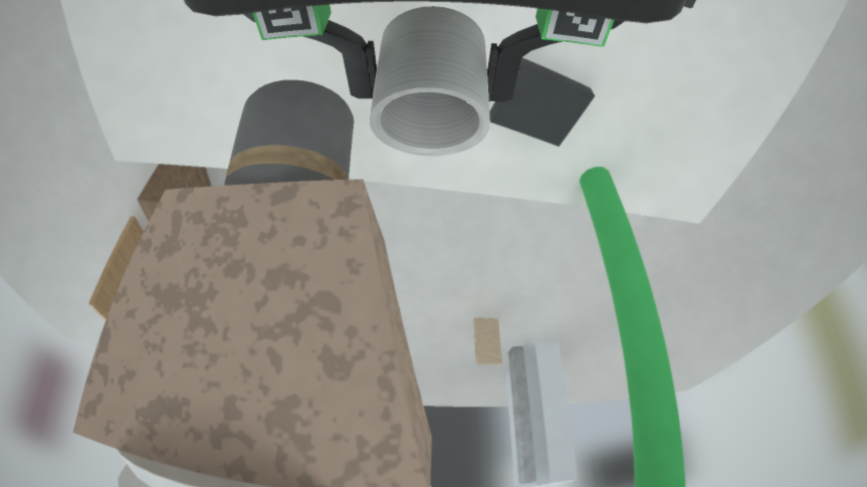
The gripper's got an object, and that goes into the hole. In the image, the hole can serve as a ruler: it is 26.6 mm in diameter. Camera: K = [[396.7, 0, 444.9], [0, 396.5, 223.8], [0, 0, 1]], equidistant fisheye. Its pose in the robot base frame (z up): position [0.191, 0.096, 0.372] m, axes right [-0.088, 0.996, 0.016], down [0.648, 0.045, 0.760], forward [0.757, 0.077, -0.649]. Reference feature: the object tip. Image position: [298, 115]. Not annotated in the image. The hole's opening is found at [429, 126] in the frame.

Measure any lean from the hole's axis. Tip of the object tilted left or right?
Left
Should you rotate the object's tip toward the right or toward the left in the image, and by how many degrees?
Toward the right, 2.5°
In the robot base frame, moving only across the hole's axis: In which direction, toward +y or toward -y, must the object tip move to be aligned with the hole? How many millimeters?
+y, 30.9 mm
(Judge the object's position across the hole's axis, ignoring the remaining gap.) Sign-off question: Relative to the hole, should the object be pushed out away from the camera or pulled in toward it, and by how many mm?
Out away from the camera, 8.6 mm
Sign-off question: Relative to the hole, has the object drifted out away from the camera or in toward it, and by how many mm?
In toward the camera, 8.6 mm
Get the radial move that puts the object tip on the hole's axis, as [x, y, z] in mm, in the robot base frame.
[12.8, 30.9, -4.7]
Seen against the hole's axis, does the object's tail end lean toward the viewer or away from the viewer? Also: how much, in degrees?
Toward, 1.5°
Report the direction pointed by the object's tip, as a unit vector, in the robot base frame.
[-0.33, -0.05, -0.94]
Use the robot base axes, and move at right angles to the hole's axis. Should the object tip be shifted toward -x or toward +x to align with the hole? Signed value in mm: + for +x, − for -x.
+12.8
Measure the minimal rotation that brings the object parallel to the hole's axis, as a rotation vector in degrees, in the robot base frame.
[3, 1, -1]
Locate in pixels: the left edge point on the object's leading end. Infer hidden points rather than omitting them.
[248, 112]
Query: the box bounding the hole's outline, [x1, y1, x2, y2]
[379, 95, 479, 151]
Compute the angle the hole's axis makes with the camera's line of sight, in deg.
55.5°
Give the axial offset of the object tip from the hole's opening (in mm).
7.3 mm
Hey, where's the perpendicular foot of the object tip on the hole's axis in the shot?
[428, 149]
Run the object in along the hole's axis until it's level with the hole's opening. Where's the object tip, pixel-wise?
[304, 90]
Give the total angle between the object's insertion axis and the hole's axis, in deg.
2.9°
